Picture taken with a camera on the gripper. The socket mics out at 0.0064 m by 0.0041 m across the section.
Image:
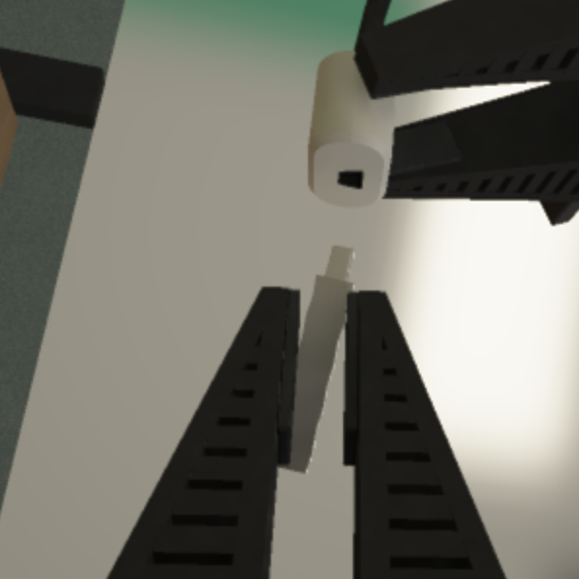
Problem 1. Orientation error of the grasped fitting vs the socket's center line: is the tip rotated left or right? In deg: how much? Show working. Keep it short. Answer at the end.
Tip at [343, 249]
30 mm back along its center line: [295, 443]
If it were straight, that would be at [324, 443]
The difference has a component of 30.5 px left
At about 6.95 px/mm, that's 30.5 / 6.95 = 4.4 mm
Its rear end leans asin(4.4 / 30) = 8° that way, so its tip points right
Answer: right, 8°
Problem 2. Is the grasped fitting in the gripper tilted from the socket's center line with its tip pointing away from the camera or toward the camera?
toward
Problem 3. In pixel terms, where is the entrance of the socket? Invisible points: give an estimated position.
[350, 179]
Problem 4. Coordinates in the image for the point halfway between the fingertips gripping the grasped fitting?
[323, 308]
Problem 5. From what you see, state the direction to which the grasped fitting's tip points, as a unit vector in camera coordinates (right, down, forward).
[0.23, -0.95, 0.23]
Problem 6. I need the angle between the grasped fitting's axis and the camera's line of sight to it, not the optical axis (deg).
79°
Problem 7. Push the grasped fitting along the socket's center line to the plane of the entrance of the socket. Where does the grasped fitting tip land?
[350, 178]
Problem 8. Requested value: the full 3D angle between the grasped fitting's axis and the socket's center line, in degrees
15°
